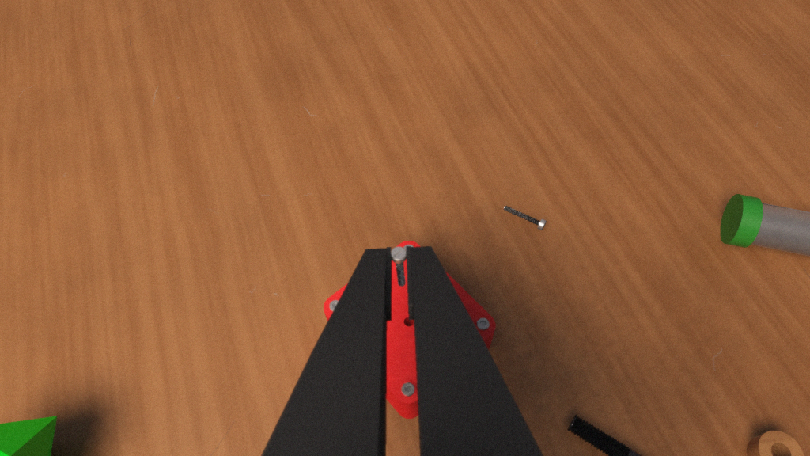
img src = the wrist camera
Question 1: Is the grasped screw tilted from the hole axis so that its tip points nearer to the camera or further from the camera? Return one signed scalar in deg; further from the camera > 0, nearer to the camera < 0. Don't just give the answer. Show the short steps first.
If it were straight, the grasped screw would be seen about 26° from end-on
It's seen about 28° from end-on
Its upper end leans 28 - 26 = 2° further from the camera, so its tip points nearer to the camera
Final answer: -2

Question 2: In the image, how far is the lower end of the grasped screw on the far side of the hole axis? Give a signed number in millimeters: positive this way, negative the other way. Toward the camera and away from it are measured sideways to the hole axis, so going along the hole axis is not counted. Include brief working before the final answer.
Tip at (401, 283), hole at (408, 321)
Gap along the axis ≈ 31.8 mm
Pushed straight in, it lands at (403, 315)
Its miss has a component of 6.3 px further from the camera
Scale that way ≈ 2.18 px/mm
Offset = 6.3 / 2.18 = 2.9 mm
Final answer: 2.9

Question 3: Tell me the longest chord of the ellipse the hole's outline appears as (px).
10

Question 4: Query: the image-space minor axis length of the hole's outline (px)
10

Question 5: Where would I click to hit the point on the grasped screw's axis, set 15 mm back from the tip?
(399, 263)

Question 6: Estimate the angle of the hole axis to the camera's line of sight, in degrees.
22

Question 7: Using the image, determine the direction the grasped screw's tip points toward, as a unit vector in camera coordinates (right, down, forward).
[0.04, 0.55, 0.83]

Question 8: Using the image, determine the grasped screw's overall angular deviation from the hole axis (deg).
2

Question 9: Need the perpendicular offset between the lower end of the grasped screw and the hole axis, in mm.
3.5
